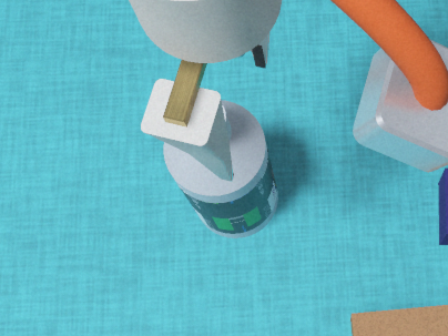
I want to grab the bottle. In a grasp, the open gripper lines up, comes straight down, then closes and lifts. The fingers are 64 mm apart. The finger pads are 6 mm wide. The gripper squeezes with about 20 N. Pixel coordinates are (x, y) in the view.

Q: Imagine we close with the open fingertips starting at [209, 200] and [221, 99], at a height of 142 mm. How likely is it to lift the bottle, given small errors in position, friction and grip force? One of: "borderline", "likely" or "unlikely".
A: borderline
